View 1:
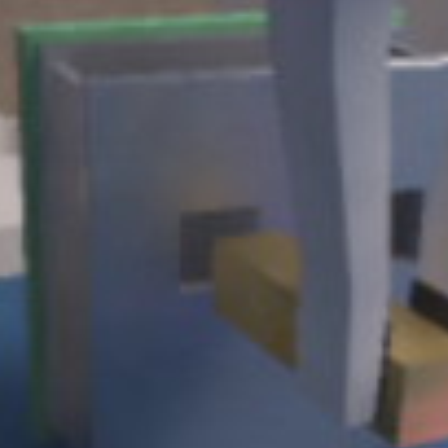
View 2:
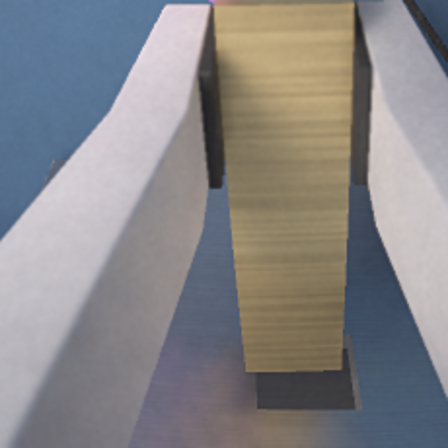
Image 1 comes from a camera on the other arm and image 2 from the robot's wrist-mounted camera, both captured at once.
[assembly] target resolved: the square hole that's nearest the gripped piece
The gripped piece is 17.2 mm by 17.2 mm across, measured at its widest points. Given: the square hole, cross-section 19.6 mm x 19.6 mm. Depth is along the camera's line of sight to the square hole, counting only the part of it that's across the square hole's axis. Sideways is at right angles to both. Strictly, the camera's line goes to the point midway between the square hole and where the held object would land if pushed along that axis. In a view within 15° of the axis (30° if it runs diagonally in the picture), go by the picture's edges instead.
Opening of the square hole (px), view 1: [219, 249]
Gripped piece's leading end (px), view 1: [245, 270]
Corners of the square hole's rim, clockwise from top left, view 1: [180, 213], [259, 205], [256, 283], [179, 293]
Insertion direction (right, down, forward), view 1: [-0.40, -0.44, 0.80]
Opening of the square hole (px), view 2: [306, 370]
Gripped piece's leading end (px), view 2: [292, 336]
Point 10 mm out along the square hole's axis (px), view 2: [313, 339]
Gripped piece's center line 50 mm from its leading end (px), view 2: [286, 122]
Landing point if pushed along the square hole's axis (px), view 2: [288, 358]
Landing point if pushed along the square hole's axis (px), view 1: [232, 259]
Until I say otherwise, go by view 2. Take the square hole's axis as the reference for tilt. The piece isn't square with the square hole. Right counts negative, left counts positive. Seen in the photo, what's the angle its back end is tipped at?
6.8°
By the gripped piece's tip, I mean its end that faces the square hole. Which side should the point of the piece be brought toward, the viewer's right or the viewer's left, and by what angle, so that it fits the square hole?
The viewer's left, 6.8°
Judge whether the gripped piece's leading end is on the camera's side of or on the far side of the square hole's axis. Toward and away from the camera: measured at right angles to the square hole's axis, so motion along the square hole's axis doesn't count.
Far side
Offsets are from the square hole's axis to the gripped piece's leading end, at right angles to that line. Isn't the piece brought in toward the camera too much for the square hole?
No
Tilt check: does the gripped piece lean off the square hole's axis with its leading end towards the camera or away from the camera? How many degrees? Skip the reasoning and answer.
Away, 1.3°
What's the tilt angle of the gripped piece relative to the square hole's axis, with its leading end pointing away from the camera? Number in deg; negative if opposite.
1.3
